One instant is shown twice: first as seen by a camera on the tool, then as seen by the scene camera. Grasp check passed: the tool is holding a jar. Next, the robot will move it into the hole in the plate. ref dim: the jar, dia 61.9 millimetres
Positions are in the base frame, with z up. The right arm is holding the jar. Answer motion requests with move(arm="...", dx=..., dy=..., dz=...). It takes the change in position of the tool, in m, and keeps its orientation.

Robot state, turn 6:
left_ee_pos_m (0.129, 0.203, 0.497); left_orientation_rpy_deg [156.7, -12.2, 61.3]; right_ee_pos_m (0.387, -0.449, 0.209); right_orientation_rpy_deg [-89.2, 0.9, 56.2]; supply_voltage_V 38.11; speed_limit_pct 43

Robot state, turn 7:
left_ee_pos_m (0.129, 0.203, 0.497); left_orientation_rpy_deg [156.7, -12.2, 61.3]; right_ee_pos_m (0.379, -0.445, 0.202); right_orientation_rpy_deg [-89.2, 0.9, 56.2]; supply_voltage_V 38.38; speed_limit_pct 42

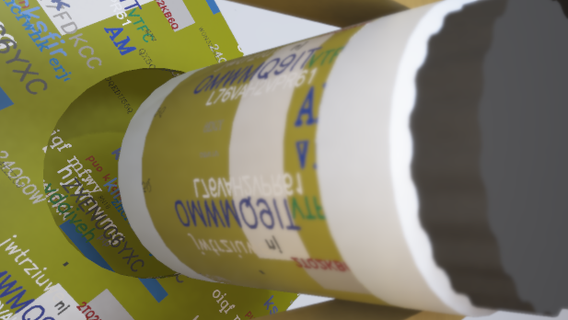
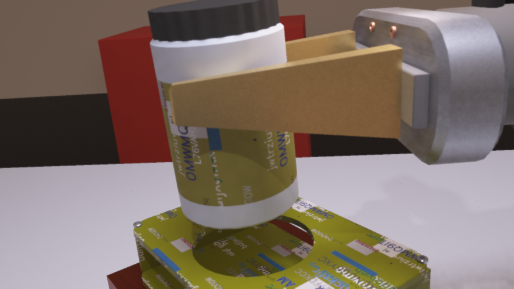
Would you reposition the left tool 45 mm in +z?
move(arm="left", dx=0.000, dy=0.000, dz=0.045)

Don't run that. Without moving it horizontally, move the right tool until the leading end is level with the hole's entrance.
move(arm="right", dx=0.000, dy=0.000, dz=-0.025)
